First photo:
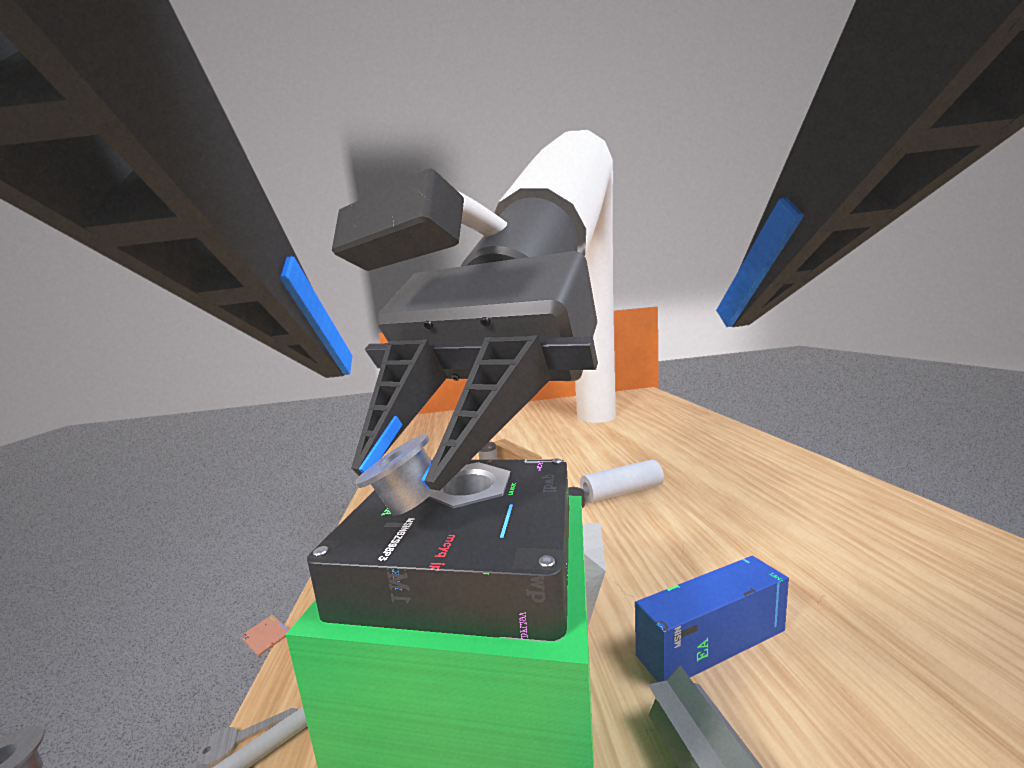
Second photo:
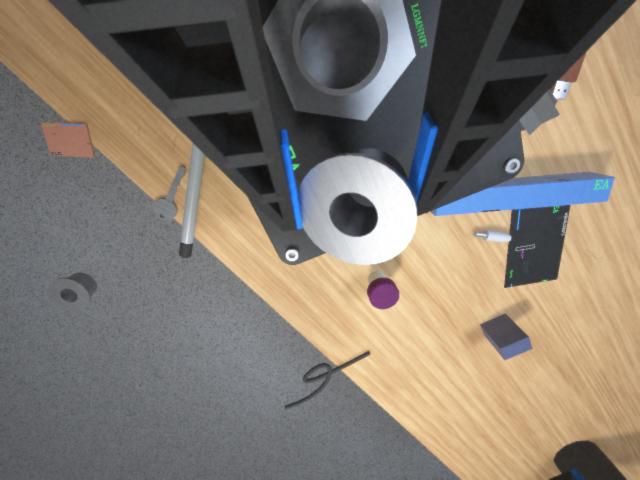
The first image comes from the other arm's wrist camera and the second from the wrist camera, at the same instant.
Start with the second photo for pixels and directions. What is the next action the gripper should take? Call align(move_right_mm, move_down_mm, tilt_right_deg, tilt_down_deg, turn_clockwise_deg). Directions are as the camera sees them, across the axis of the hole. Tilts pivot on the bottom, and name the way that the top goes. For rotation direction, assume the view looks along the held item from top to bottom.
align(-8.4, -41.5, 23, -12, 0)
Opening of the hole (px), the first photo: (467, 481)
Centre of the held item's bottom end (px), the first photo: (417, 494)
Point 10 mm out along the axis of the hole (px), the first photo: (465, 463)
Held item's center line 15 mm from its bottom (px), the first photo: (397, 465)
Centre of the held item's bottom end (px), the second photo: (368, 187)
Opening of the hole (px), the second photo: (340, 42)
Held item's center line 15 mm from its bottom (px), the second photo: (356, 208)
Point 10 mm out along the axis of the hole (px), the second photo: (344, 35)
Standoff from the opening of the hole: 15 mm
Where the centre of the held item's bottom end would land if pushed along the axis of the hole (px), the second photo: (360, 177)
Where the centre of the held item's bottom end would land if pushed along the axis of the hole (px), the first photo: (422, 527)
